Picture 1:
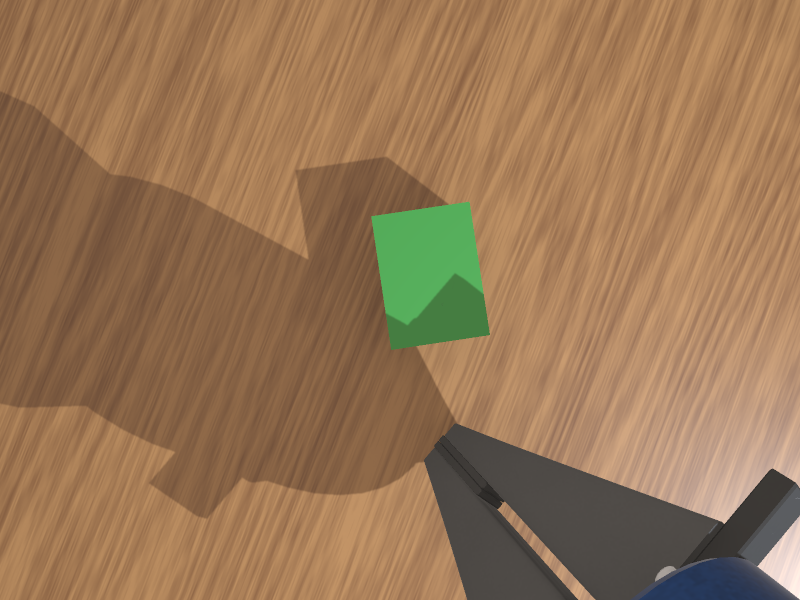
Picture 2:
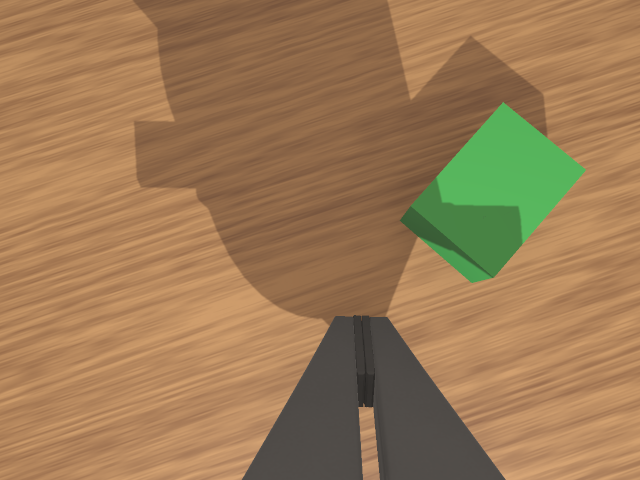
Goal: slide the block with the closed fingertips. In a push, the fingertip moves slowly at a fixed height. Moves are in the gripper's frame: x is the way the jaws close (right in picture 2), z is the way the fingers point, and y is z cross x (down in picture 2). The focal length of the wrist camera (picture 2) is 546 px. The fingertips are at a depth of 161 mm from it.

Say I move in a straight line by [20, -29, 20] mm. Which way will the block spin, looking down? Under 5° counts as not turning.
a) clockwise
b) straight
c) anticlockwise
a

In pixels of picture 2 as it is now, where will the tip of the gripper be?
[427, 216]

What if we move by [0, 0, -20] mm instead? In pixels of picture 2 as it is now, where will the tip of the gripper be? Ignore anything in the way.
[363, 375]
